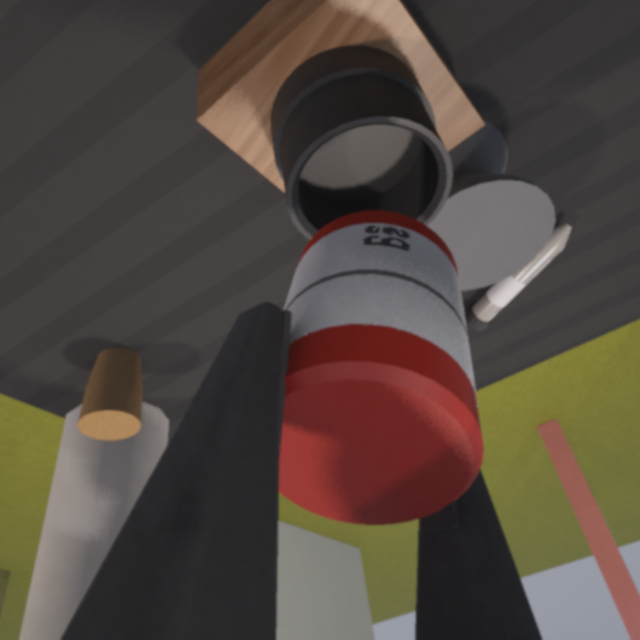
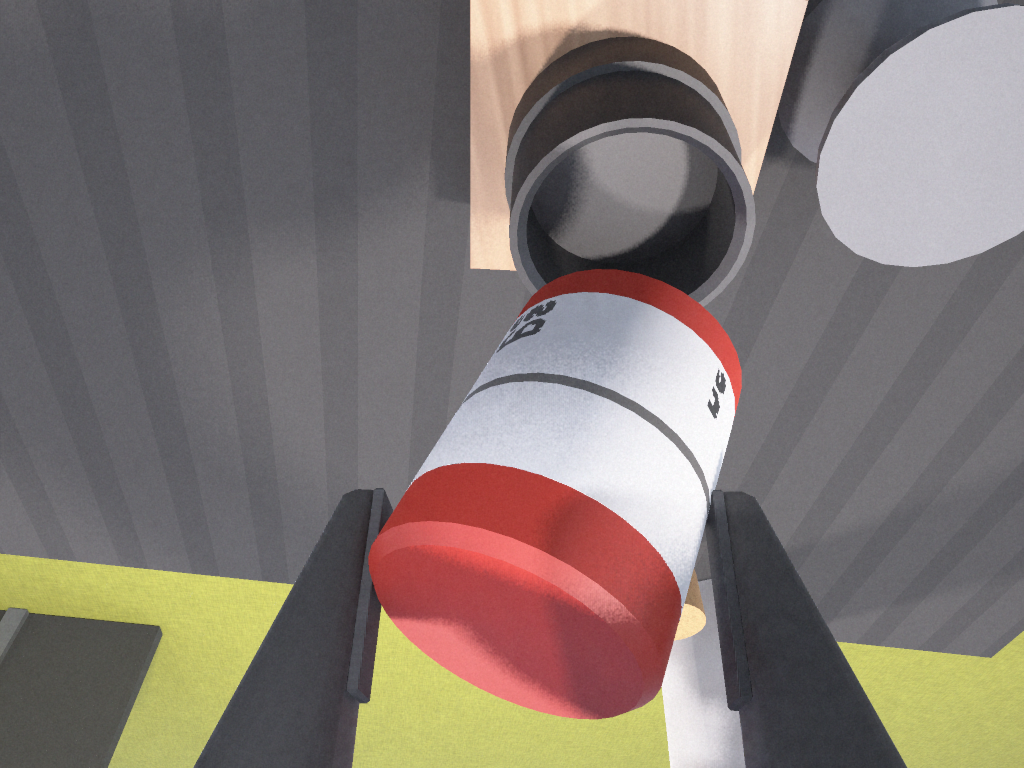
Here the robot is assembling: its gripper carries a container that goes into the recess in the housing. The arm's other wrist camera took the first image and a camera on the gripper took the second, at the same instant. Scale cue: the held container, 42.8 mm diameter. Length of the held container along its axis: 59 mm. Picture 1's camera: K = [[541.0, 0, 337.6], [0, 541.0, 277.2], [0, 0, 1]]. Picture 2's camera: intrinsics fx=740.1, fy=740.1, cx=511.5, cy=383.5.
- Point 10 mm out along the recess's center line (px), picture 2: (634, 262)
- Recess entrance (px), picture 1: (370, 192)
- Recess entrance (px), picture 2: (630, 237)
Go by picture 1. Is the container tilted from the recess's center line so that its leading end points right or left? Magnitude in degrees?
Right, 10°
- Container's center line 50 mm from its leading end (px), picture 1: (365, 420)
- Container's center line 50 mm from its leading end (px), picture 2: (527, 581)
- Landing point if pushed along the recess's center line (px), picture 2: (612, 253)
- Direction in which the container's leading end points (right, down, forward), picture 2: [0.38, -0.65, 0.66]
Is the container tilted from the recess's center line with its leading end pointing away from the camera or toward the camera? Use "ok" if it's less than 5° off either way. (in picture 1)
Away
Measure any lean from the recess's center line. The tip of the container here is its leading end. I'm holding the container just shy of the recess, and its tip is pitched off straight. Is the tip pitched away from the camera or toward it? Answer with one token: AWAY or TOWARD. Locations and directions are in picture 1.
AWAY
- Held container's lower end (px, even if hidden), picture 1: (376, 279)
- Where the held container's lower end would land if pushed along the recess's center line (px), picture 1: (353, 194)
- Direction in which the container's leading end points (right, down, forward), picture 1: [0.11, -0.54, 0.84]
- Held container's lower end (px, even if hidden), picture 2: (625, 360)
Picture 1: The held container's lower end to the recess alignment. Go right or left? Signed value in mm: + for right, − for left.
5.3
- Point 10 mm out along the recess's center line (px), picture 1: (376, 212)
